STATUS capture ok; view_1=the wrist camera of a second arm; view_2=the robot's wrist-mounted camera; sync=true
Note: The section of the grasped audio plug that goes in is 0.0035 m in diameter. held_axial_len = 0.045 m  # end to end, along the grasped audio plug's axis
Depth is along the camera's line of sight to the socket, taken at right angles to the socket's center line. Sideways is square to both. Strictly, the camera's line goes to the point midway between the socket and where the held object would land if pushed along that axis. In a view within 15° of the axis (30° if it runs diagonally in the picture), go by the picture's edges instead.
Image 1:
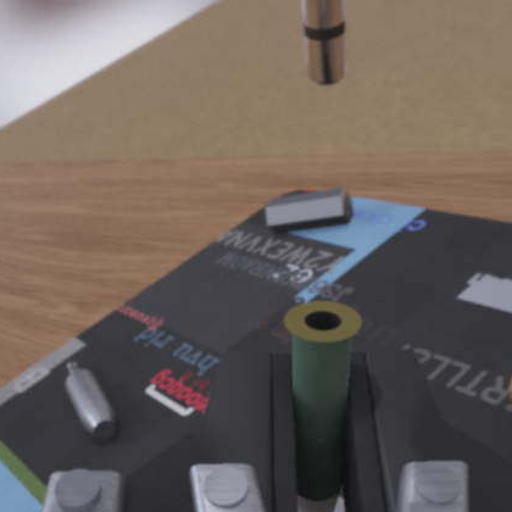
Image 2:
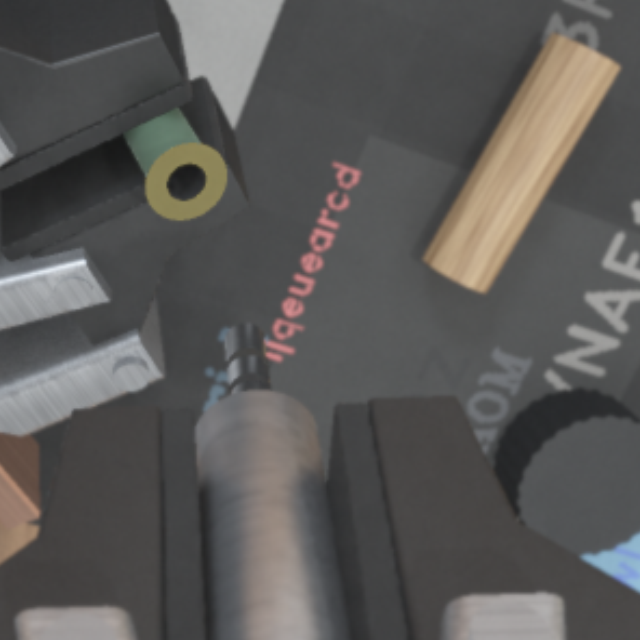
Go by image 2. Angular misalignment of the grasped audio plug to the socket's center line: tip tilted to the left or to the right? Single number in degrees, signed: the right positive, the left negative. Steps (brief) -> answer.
Tip at (244, 336)
30 mm back along its center line: (271, 586)
If it were straight, that would be at (376, 575)
The difference has a component of 96.4 px to the left
At about 14.3 px/mm, that's 96.4 / 14.3 = 6.7 mm
Its rear end leans asin(6.7 / 30) = 13° that way, so its tip points to the right
Answer: 13
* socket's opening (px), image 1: (322, 320)
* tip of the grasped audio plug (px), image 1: (327, 78)
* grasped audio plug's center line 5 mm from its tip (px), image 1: (324, 21)
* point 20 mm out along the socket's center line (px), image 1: (329, 147)
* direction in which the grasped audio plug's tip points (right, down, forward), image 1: [0.12, 0.66, 0.74]
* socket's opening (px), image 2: (186, 182)
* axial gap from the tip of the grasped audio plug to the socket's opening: 27.0 mm
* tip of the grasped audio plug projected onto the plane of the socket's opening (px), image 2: (163, 189)
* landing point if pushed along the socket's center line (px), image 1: (318, 332)

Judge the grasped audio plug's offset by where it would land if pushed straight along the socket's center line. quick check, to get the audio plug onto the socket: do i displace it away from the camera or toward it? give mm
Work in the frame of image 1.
away from the camera, 2.5 mm

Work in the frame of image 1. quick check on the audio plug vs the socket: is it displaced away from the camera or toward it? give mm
toward the camera, 2.5 mm
